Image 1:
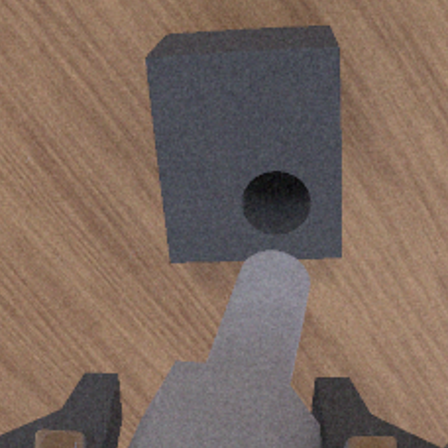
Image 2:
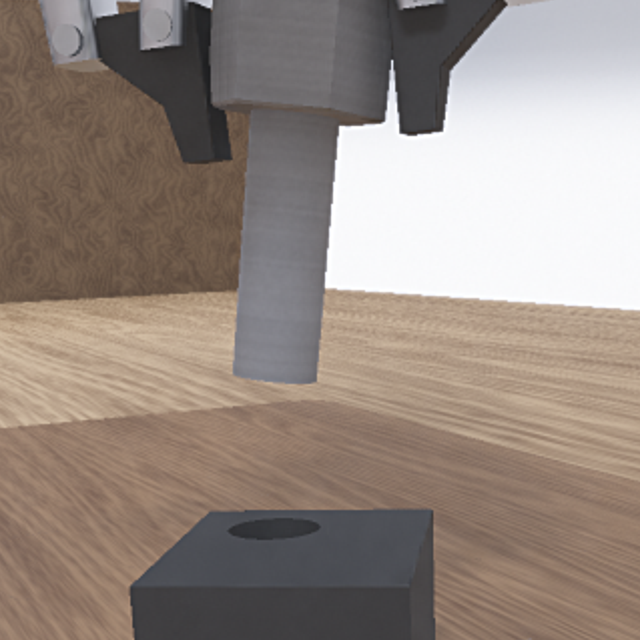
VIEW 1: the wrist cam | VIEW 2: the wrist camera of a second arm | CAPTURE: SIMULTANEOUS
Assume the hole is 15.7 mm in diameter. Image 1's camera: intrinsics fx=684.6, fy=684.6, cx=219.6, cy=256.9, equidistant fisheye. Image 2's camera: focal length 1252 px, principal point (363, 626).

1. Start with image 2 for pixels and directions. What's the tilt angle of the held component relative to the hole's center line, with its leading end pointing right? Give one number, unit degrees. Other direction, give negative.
-8
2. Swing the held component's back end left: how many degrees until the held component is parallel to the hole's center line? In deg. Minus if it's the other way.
8
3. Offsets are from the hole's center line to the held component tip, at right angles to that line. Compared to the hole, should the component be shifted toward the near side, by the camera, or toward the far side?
Toward the near side, 6 mm.
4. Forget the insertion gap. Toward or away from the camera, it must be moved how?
Toward the camera
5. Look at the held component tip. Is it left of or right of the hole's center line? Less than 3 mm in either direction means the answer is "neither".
neither
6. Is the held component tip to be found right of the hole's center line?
yes
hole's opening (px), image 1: (276, 203)
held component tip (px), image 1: (274, 281)
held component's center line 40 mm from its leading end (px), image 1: (234, 421)
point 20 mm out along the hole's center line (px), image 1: (275, 244)
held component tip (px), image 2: (274, 377)
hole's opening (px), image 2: (274, 528)
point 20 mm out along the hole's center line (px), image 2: (267, 410)
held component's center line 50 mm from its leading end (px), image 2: (300, 54)
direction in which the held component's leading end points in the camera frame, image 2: [-0.10, 0.95, 0.30]
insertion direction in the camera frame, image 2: [0.03, 0.95, 0.30]
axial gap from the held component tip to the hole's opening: 0.025 m
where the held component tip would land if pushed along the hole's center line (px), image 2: (282, 520)
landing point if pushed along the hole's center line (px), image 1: (275, 226)
